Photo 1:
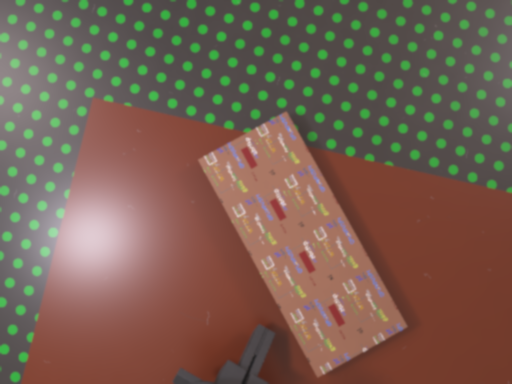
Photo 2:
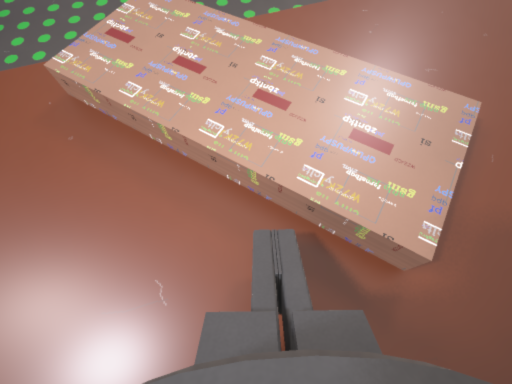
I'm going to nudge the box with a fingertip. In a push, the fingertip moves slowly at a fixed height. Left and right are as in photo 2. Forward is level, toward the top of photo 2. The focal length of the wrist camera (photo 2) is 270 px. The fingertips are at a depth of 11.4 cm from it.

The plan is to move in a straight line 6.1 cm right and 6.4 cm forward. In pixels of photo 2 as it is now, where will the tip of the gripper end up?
(386, 124)

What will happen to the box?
It slides, and turns counterclockwise by about 30° (seen from above).
